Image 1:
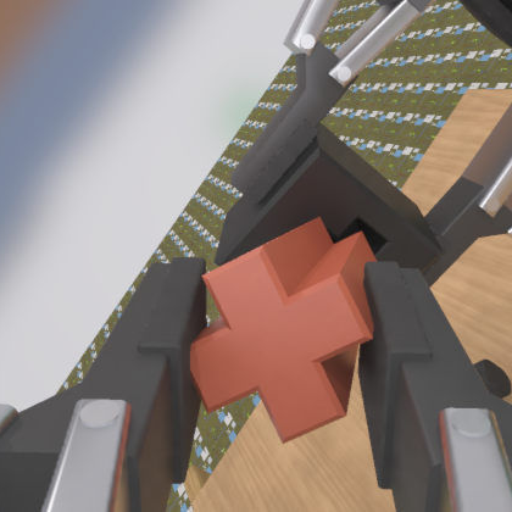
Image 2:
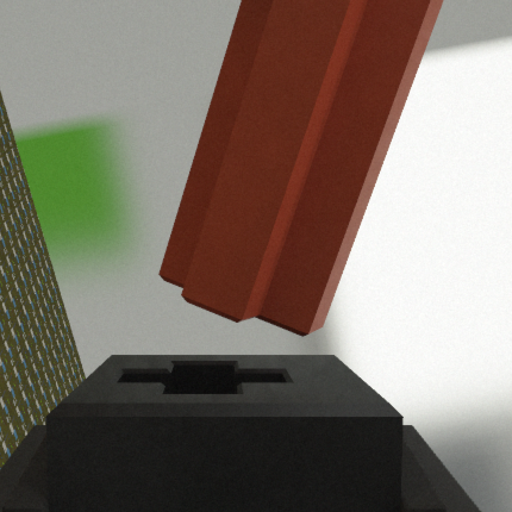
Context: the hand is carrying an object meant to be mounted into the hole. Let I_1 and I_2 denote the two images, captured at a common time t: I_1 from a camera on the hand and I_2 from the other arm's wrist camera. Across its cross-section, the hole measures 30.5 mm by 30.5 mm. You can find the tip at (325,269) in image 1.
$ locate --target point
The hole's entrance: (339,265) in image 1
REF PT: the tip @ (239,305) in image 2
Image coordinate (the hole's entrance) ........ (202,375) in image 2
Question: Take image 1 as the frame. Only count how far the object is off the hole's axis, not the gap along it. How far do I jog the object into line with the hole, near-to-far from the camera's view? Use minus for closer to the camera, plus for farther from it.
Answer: +5.2 mm
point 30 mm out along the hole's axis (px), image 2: (201,209)
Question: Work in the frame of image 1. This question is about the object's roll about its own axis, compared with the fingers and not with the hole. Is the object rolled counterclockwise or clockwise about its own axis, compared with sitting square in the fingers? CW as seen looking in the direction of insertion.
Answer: counterclockwise
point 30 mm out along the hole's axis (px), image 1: (348,311)
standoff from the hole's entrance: 12.8 mm
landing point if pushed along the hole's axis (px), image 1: (323,252)
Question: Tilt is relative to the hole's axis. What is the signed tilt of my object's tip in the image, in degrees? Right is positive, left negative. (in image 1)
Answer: 6°
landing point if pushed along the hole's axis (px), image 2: (239,375)
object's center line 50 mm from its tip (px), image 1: (304,299)
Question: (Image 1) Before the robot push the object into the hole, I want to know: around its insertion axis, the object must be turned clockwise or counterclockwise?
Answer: Counterclockwise
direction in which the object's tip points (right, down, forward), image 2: [-0.31, 0.93, 0.22]
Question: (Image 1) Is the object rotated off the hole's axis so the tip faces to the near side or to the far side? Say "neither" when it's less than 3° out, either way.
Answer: far side
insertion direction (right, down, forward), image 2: [0.00, 0.99, 0.10]
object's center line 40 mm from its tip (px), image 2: (314,83)
